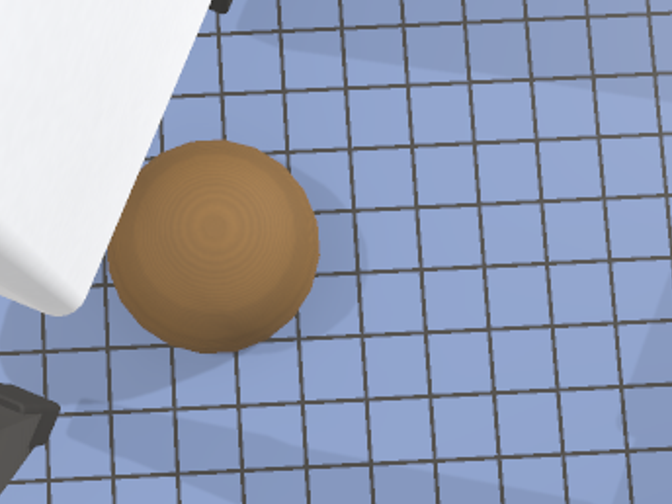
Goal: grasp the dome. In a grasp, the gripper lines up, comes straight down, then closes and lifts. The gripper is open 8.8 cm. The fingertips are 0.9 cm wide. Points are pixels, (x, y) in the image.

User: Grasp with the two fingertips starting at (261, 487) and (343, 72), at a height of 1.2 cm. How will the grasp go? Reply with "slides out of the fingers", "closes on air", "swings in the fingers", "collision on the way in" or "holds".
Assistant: slides out of the fingers
